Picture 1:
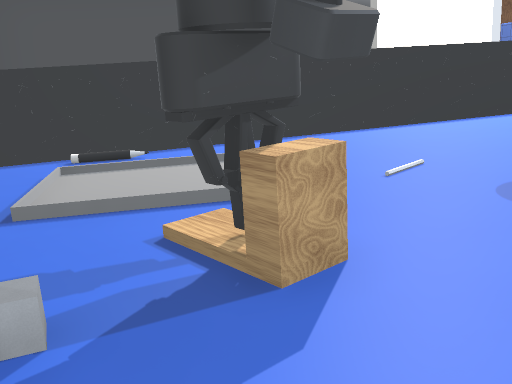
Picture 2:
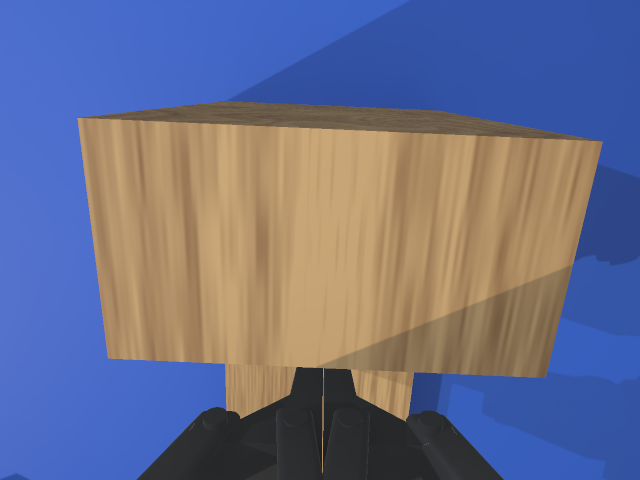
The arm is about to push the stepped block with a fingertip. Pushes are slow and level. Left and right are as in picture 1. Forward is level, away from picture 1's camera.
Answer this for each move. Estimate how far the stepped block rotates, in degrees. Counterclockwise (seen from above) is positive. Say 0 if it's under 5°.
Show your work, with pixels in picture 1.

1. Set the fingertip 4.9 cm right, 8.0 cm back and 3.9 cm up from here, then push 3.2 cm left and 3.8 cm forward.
Center of mass: (275, 217)
Path: (338, 196) to (270, 182)
Looking along the push, its line passes 1.5 cm left of the center of mass.
Pushing on the left turns it clockwise.
Answer: -9
